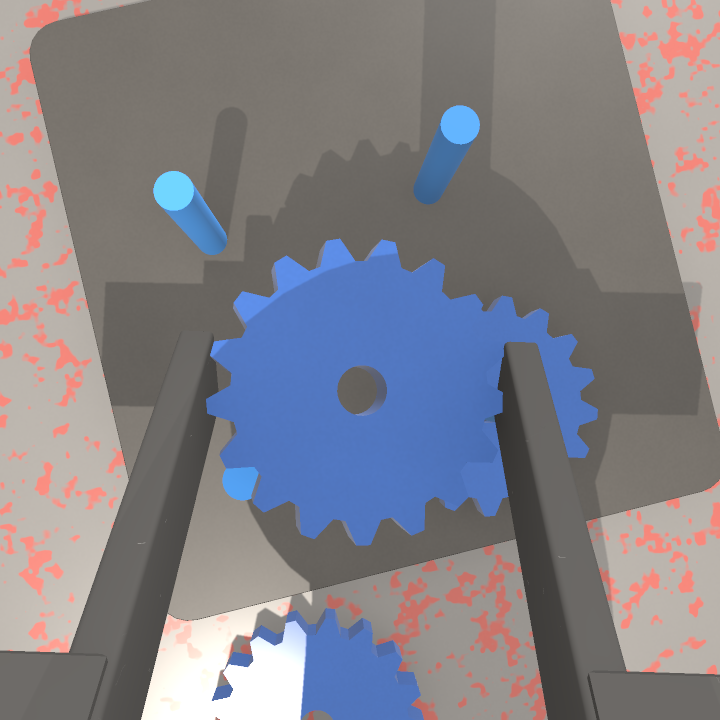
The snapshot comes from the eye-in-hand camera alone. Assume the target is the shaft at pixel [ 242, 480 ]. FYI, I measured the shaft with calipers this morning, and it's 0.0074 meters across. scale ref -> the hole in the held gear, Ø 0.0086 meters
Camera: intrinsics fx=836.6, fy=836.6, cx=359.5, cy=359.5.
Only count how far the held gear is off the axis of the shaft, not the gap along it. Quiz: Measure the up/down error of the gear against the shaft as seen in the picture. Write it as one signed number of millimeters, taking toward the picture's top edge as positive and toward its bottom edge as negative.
+16.4 mm
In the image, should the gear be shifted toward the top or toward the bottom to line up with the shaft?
Toward the bottom
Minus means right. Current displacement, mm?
-20.2 mm
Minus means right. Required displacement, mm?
20.2 mm
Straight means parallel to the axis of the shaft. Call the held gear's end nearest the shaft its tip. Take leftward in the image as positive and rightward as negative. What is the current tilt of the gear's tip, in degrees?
7°
